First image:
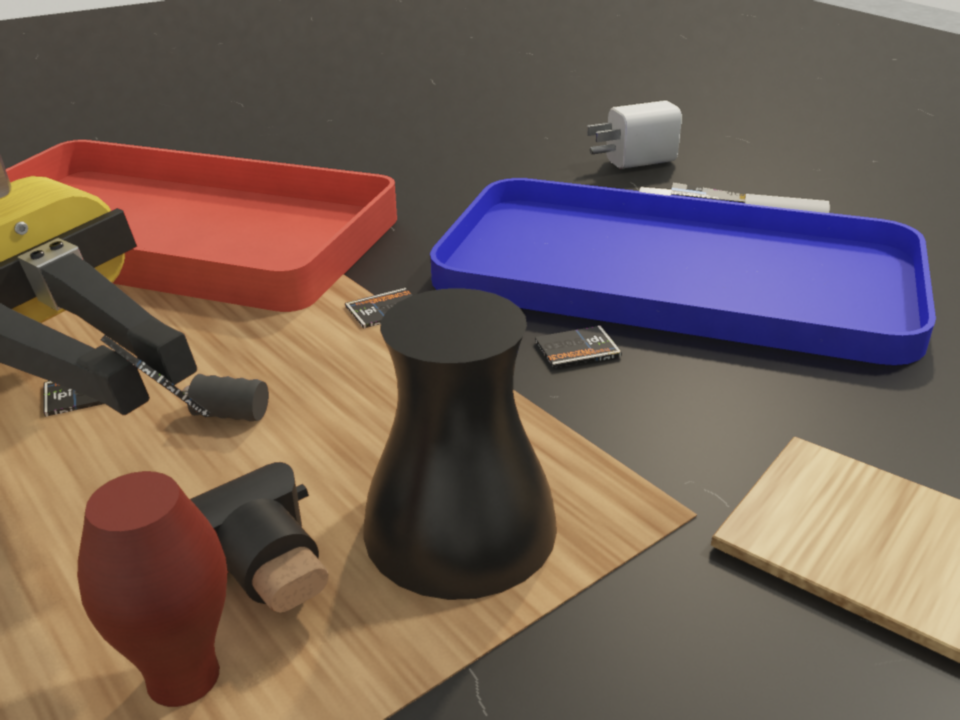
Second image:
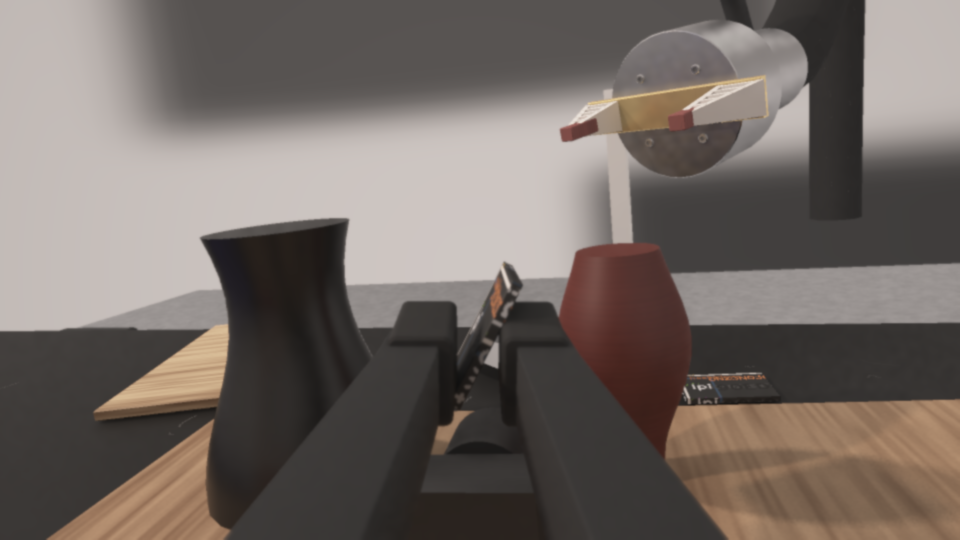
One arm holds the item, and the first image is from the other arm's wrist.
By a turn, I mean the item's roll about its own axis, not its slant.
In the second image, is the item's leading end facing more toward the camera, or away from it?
Away
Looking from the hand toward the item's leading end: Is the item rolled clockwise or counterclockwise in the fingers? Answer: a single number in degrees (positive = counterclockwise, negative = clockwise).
-25.9
